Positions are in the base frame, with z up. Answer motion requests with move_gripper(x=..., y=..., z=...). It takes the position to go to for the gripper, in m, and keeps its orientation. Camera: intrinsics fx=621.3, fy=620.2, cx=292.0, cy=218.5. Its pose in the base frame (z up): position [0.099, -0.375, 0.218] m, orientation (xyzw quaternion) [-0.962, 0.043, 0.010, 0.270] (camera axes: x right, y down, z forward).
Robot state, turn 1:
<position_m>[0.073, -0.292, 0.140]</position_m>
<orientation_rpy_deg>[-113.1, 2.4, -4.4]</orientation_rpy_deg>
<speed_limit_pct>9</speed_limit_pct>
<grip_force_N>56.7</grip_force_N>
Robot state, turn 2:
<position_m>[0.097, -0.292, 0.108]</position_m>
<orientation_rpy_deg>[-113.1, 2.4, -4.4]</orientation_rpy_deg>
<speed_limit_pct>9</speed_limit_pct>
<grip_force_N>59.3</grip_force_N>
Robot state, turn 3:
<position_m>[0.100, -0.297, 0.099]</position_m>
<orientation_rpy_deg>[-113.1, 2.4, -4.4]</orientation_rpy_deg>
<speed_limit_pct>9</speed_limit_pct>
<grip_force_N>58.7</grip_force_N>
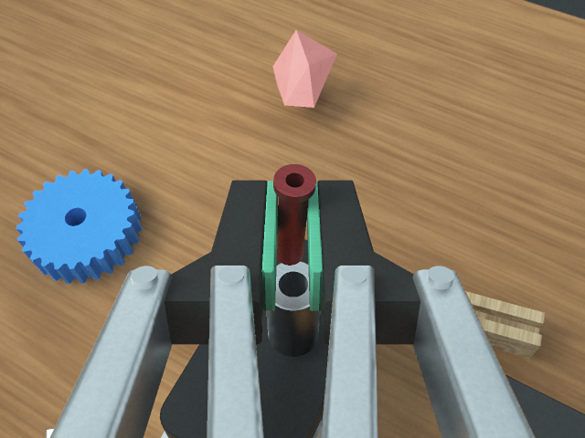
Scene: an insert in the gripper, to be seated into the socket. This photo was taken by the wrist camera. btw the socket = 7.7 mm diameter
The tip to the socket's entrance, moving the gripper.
move_gripper(x=0.100, y=-0.300, z=0.087)
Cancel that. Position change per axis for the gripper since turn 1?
[0.027, -0.005, -0.041]
